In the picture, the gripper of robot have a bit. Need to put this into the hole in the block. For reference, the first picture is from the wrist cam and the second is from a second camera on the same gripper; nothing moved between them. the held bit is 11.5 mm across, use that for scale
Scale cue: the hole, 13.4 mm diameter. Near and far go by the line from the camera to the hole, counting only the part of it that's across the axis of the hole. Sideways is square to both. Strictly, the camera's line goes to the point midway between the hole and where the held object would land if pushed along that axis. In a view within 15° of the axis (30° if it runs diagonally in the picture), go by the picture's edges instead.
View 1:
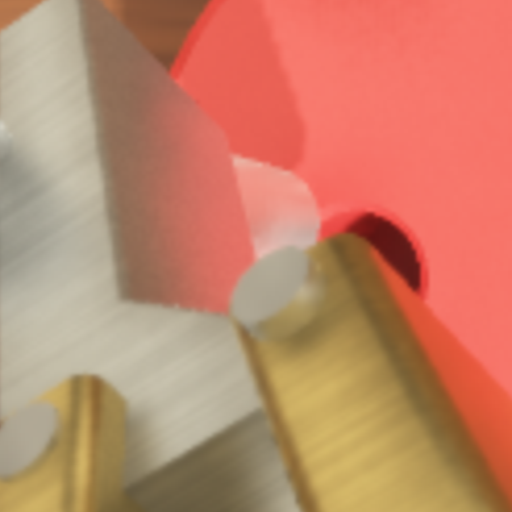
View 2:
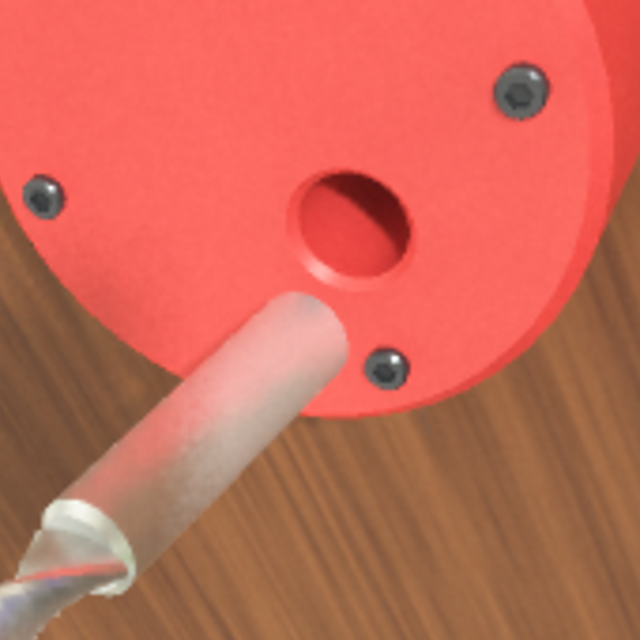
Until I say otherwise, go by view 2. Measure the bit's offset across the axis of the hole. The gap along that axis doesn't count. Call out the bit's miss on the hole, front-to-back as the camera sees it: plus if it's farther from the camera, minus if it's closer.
+8.8 mm
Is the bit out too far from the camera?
Yes
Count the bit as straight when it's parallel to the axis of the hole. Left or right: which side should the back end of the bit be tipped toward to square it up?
Right
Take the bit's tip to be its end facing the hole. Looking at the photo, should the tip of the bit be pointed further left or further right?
It should be pointed further left.
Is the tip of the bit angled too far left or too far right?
Too far right
